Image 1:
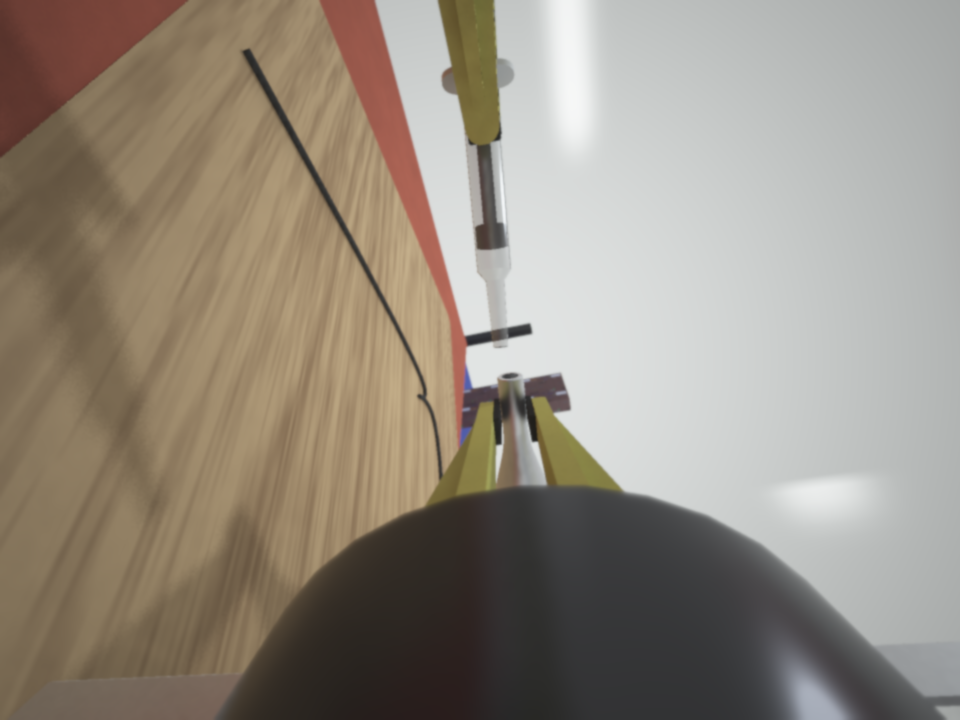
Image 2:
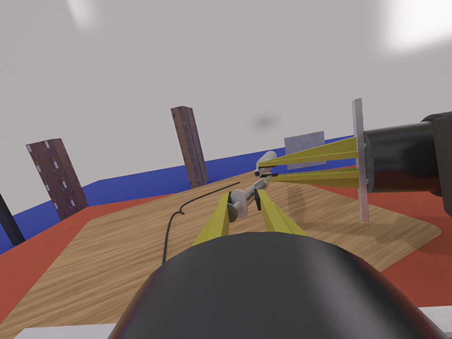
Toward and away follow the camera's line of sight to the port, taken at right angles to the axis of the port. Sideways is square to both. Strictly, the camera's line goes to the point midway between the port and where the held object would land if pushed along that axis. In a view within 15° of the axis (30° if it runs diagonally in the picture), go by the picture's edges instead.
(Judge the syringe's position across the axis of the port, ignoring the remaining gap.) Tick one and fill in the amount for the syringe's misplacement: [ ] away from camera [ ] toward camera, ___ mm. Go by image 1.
Toward camera, 17 mm
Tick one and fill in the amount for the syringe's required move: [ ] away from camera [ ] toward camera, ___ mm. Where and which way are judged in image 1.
Away from camera, 17 mm
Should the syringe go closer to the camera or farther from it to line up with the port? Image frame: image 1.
Farther
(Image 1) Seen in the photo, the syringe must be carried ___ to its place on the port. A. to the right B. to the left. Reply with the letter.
A
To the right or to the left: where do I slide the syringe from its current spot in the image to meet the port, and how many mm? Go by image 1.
To the right, 2 mm
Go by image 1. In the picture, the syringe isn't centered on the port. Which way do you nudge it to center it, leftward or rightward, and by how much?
Rightward, 2 mm
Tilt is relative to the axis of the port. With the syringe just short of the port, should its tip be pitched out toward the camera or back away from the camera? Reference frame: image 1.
Back away from the camera
